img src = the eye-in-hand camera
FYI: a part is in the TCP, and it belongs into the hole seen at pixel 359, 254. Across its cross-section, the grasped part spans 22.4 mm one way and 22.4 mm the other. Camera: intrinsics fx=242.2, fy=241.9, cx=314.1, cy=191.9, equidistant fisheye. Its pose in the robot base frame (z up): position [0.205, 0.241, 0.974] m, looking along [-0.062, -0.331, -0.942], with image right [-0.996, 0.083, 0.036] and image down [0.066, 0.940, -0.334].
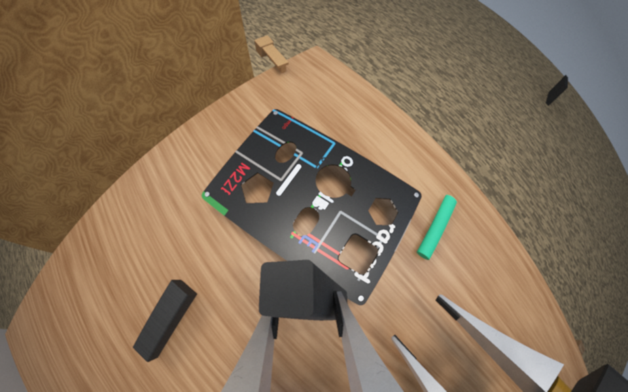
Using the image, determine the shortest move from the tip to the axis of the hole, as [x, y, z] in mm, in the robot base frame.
[-25.2, -36.6, 0.0]
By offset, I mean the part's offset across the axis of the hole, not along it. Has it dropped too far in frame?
Yes
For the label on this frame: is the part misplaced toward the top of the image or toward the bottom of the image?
Bottom
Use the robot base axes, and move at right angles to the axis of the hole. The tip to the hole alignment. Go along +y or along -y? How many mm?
36.6 mm -y
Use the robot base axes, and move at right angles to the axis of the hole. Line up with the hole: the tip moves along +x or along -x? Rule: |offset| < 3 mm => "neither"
-x
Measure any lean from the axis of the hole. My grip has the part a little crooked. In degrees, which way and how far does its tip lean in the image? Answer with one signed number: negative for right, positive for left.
-18°
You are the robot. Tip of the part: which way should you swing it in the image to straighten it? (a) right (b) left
b
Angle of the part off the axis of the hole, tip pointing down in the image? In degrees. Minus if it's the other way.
+11
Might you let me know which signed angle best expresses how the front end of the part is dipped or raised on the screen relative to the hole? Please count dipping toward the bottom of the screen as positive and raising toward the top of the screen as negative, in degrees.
+11°
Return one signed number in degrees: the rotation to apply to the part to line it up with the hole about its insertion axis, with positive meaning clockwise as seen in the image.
35
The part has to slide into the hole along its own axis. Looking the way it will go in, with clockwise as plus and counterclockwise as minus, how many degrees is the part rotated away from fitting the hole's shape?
-35°
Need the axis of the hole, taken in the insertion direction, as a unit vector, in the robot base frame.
[0.00, 0.00, -1.00]
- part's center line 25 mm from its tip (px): (324, 302)
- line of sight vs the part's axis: 12°
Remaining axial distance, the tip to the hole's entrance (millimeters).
Unclear from nearly end-on: roughly 0 to 20 mm. A look from the side would help.
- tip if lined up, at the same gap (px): (360, 253)
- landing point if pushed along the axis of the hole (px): (331, 304)
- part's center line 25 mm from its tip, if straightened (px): (336, 310)
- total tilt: 21°
